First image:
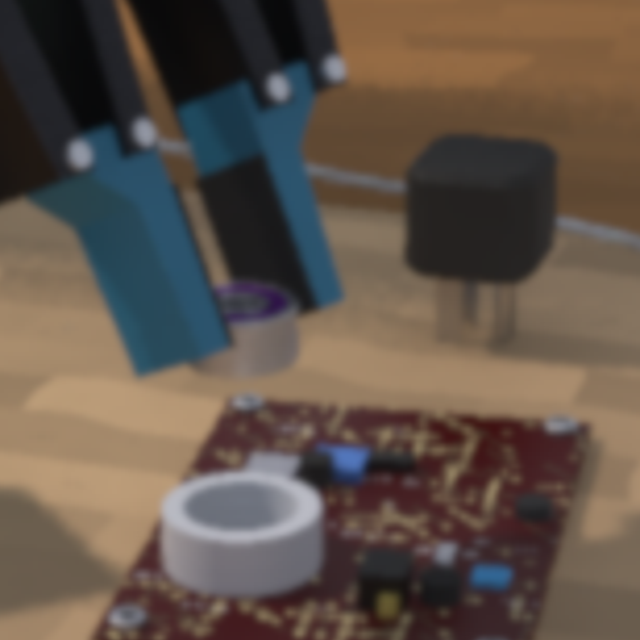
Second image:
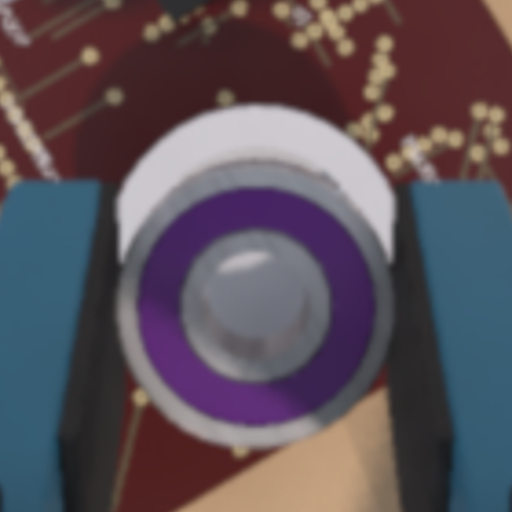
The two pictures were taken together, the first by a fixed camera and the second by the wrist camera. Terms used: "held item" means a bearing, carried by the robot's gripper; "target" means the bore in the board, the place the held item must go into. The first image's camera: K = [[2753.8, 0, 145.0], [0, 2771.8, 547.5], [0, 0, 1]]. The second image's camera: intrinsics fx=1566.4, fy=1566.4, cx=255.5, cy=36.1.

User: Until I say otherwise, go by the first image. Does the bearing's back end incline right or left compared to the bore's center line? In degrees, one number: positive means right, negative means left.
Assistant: 0
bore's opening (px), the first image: (241,505)
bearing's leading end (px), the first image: (240,356)
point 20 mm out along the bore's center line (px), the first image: (239,404)
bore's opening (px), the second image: (256,255)
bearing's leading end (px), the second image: (256,288)
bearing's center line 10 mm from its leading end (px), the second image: (256,306)
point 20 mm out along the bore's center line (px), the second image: (256,281)
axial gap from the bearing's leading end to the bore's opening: 30 mm
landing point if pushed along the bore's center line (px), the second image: (256,249)
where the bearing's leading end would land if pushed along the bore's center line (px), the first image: (243,506)
